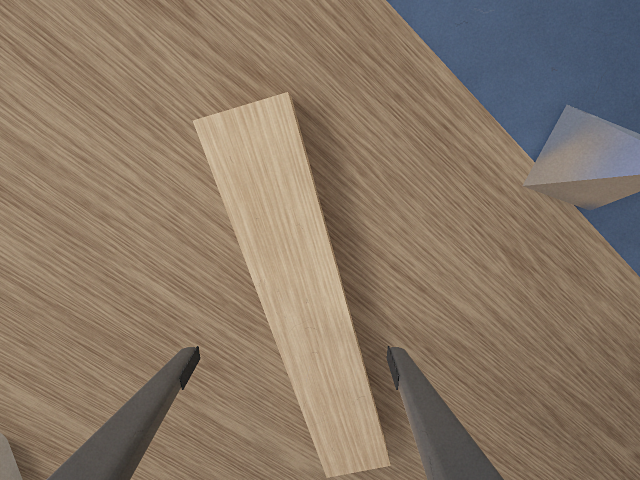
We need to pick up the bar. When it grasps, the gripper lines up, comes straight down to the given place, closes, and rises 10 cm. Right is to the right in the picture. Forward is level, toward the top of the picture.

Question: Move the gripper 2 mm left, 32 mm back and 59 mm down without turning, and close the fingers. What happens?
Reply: It's held firmly, and lifts cleanly.

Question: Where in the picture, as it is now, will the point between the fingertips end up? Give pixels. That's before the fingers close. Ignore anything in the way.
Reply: (300, 330)
